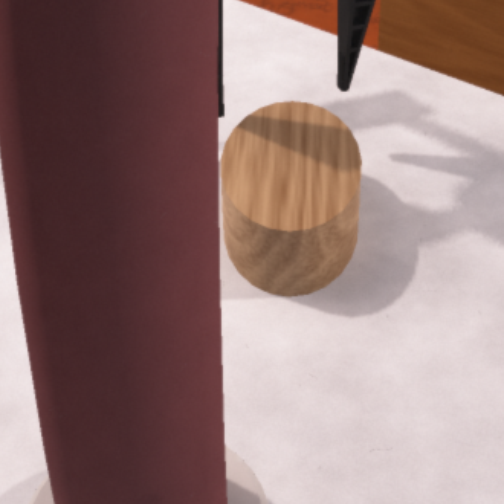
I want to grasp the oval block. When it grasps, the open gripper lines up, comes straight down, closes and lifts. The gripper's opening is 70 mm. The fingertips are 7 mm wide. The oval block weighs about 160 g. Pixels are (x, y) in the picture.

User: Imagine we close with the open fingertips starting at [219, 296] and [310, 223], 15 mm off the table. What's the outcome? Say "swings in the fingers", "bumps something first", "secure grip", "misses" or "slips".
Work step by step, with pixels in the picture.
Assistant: Way in: a finger hits the oval block at [306, 181].
Answer: bumps something first
